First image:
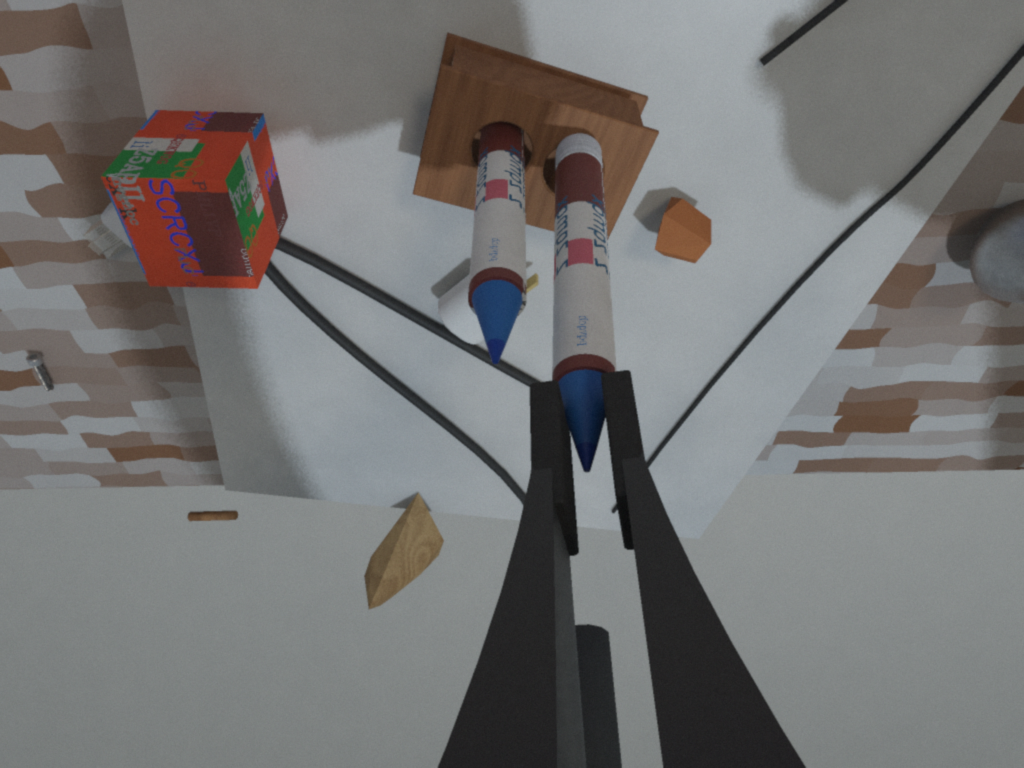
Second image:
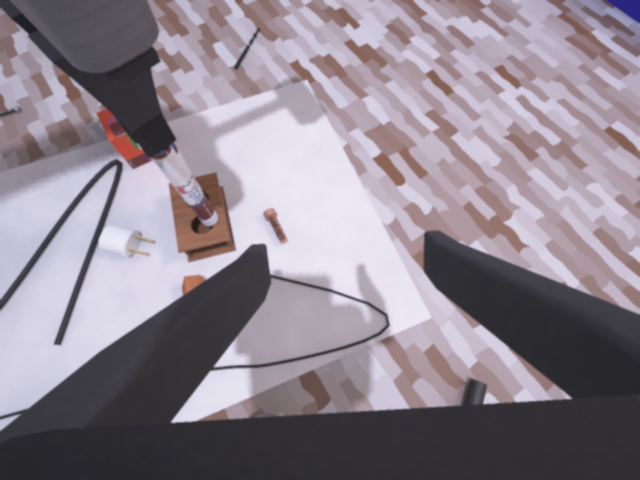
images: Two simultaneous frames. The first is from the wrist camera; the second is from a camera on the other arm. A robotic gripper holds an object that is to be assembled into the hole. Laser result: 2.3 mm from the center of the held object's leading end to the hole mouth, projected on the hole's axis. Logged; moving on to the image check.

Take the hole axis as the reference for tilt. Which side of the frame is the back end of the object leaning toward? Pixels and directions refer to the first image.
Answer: Left

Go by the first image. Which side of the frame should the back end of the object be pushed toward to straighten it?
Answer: Right

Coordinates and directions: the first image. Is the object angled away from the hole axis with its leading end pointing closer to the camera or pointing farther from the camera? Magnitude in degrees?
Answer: 1.5° closer

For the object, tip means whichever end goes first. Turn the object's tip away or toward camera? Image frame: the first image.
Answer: away

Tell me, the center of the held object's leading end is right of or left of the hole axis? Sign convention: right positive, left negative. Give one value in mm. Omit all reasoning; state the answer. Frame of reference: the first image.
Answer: +3

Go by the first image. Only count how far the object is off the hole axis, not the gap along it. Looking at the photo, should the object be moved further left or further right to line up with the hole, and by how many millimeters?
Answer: Further left, 3 mm

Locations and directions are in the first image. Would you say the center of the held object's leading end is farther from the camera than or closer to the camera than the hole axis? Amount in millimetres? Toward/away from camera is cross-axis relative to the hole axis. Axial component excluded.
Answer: 8 mm closer

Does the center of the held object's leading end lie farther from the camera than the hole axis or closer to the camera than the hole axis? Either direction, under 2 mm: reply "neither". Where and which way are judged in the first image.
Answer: Closer

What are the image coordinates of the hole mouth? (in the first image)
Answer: (572, 172)

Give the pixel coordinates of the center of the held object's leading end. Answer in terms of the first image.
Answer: (578, 153)

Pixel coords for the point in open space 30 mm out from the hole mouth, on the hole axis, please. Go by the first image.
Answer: (578, 223)

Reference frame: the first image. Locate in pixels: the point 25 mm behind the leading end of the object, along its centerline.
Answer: (579, 197)

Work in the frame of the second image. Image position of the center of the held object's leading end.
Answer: (210, 219)

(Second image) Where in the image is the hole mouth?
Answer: (202, 223)

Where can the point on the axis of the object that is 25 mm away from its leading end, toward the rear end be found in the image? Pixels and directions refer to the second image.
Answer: (200, 205)

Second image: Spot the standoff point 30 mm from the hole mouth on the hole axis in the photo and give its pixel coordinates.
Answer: (190, 207)

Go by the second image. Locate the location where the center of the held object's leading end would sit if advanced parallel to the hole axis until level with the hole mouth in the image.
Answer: (210, 220)

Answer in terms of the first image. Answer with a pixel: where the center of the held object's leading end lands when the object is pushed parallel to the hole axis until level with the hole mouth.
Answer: (578, 149)
